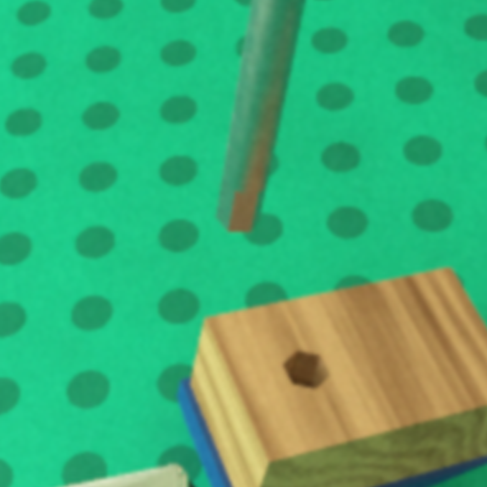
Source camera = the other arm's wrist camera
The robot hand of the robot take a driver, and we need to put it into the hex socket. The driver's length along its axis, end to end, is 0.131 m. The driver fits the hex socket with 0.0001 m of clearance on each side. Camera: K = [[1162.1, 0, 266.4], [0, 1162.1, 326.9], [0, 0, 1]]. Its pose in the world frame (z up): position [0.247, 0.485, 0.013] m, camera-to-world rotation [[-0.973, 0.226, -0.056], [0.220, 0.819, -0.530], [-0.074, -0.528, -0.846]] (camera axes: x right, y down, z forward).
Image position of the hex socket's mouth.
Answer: (306, 369)
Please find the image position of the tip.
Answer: (237, 220)
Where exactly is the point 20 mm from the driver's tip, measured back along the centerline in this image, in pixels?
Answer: (254, 131)
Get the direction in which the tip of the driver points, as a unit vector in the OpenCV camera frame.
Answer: [-0.15, 0.65, 0.74]
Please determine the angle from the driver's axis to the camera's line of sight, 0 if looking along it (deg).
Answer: 47
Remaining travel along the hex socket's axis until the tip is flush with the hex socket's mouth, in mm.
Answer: 3.1 mm
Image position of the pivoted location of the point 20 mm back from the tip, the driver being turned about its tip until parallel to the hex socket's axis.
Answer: (256, 137)
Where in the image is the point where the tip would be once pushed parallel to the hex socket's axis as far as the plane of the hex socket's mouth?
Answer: (234, 232)
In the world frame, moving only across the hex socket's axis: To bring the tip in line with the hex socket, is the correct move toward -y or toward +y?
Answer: +y
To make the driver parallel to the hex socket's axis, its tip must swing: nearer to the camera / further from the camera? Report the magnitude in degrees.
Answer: 3° further
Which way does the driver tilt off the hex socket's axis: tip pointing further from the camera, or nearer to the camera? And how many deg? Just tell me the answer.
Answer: 3° nearer
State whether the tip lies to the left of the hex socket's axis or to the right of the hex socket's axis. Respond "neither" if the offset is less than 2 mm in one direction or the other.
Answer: left
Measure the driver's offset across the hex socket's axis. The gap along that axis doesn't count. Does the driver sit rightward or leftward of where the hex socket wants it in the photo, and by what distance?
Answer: Leftward, 18.1 mm
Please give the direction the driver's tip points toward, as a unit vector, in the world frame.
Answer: [0.26, 0.11, -0.96]
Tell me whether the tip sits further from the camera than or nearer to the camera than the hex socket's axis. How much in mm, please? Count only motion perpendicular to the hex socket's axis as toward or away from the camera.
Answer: 25.0 mm further
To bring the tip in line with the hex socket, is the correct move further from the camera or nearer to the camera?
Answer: nearer
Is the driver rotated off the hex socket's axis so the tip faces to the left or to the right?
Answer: right
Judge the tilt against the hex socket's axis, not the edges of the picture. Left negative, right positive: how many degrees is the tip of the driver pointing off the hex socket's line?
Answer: 2°
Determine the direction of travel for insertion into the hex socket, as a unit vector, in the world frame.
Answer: [0.26, 0.04, -0.96]
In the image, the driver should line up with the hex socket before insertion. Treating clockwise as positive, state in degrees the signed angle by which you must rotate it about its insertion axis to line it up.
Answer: +13°
